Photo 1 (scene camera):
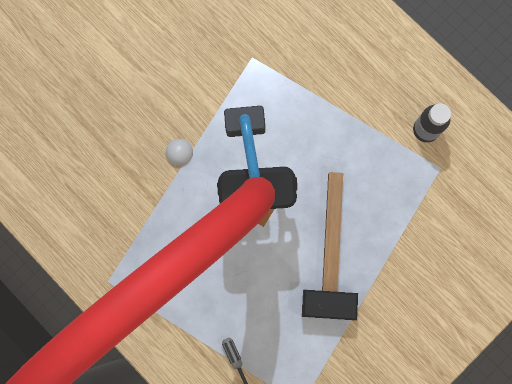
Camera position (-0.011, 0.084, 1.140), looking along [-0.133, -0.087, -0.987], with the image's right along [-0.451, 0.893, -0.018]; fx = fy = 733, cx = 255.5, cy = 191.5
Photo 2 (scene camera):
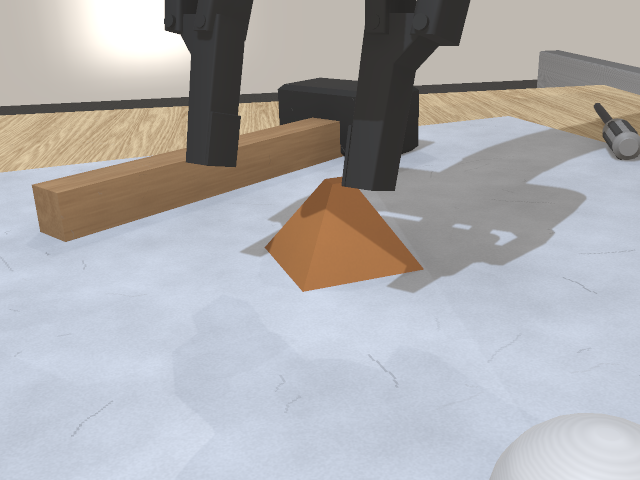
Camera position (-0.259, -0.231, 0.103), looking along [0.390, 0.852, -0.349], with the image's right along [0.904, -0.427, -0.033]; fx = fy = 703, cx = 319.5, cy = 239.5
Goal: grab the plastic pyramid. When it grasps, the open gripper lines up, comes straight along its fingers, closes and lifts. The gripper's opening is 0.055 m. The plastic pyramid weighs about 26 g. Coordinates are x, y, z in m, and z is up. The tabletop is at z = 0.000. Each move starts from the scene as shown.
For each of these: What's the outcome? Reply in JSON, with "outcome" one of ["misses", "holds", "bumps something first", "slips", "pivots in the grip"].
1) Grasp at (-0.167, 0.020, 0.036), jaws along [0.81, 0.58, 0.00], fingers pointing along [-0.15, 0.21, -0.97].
{"outcome": "misses"}
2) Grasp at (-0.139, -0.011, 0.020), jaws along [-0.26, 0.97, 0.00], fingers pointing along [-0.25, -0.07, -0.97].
{"outcome": "slips"}
